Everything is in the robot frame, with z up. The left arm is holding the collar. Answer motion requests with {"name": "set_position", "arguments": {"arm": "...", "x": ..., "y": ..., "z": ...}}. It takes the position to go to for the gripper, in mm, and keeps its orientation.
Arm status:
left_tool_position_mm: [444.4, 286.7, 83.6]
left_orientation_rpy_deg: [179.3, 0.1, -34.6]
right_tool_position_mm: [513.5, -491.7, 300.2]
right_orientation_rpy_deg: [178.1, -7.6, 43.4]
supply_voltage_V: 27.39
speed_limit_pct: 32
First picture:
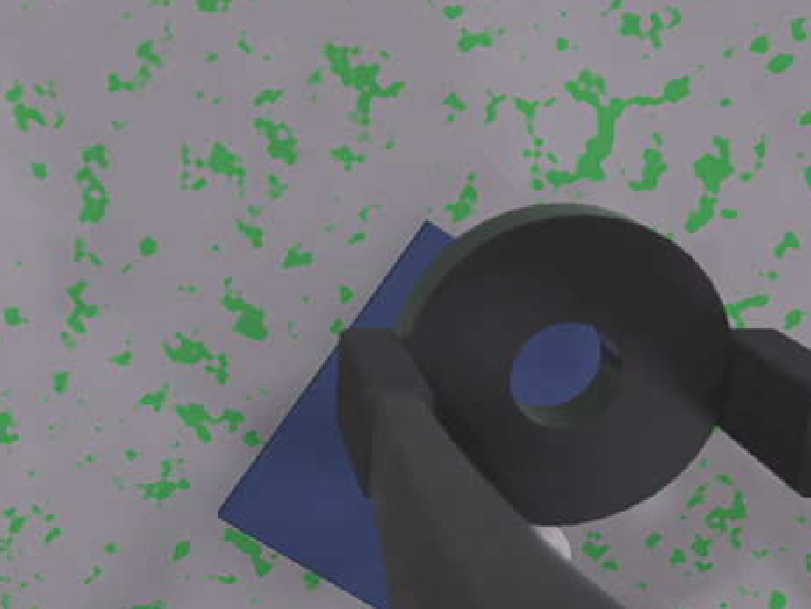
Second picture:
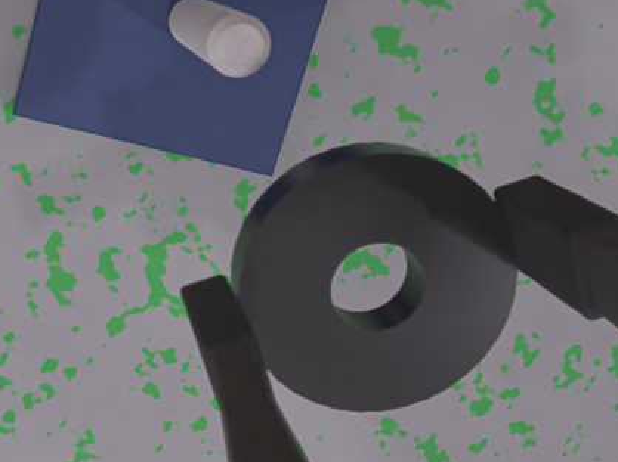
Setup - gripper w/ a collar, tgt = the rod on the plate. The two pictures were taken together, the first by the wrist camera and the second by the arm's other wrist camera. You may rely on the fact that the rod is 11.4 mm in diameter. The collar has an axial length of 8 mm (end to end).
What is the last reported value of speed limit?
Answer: 32%
